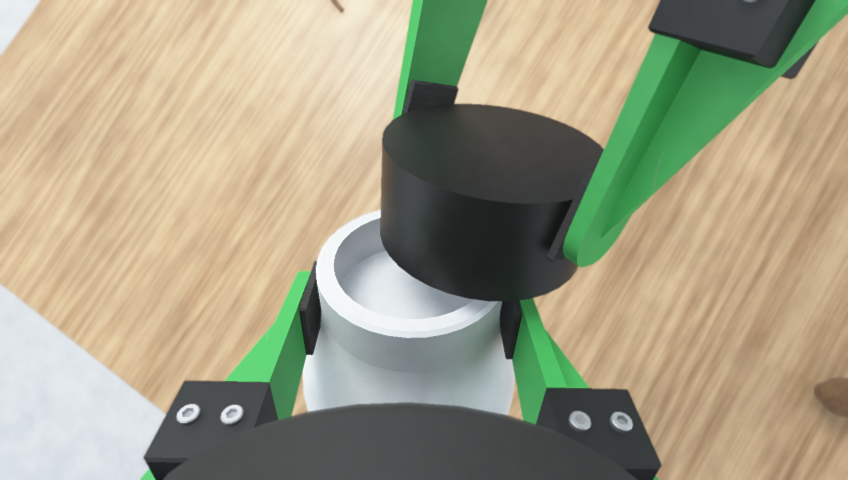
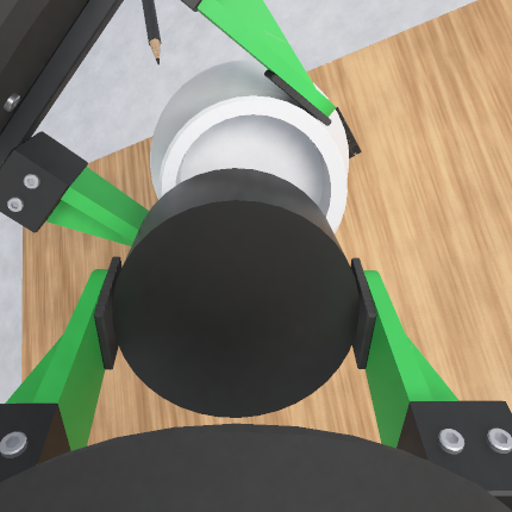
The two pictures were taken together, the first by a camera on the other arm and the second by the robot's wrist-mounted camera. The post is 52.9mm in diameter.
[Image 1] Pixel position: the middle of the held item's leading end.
(479, 232)

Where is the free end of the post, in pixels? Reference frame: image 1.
(412, 259)

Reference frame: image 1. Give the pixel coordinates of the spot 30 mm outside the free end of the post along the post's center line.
(415, 164)

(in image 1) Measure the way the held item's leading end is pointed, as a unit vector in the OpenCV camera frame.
[-0.08, 0.81, 0.58]

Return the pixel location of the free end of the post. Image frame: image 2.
(253, 193)

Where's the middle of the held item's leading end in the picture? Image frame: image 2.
(235, 267)

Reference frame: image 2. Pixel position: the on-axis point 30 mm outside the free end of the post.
(257, 225)

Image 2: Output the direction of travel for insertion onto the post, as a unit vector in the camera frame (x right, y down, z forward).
[-0.04, -0.28, 0.96]

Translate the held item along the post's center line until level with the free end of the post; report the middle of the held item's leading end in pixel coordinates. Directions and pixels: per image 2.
(236, 263)

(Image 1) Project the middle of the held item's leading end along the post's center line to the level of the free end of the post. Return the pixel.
(478, 241)

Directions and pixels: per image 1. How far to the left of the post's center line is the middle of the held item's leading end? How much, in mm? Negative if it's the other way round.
-18.2

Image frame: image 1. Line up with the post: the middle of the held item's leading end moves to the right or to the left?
left

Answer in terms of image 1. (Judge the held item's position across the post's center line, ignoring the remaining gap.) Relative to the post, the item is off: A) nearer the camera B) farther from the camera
B

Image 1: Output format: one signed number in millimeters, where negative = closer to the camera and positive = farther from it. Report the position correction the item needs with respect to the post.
-10.5

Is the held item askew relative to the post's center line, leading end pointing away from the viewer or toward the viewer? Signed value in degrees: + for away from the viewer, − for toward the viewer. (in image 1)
-3

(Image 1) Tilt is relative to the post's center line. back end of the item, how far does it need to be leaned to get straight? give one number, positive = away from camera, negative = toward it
-3°

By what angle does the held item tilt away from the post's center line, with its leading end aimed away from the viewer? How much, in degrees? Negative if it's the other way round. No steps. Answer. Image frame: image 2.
-4
